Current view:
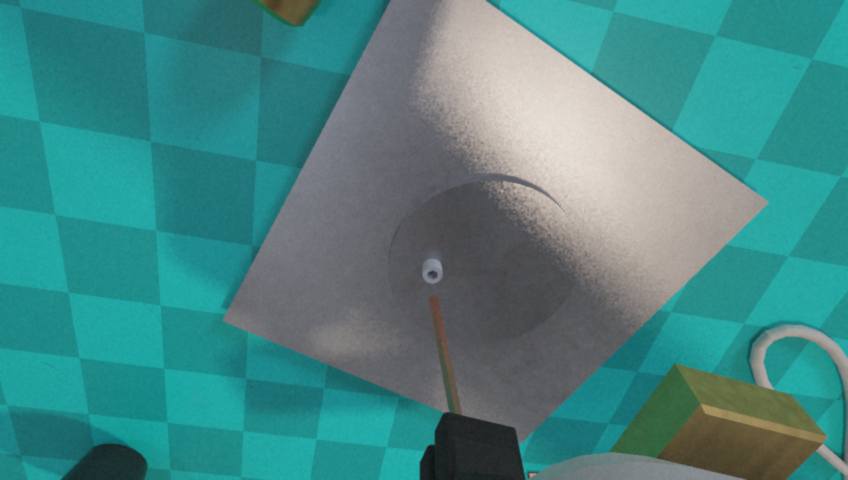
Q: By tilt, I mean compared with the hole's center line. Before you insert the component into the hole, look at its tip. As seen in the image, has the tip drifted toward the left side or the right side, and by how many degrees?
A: The left side, 4 degrees

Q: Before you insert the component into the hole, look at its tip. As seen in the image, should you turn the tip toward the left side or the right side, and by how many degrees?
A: The right side, 4 degrees

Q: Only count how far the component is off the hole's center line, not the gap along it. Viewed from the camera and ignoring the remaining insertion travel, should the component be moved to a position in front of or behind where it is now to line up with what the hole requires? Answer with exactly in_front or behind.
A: in_front

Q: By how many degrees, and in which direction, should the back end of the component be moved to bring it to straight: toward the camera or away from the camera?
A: 2°, toward the camera
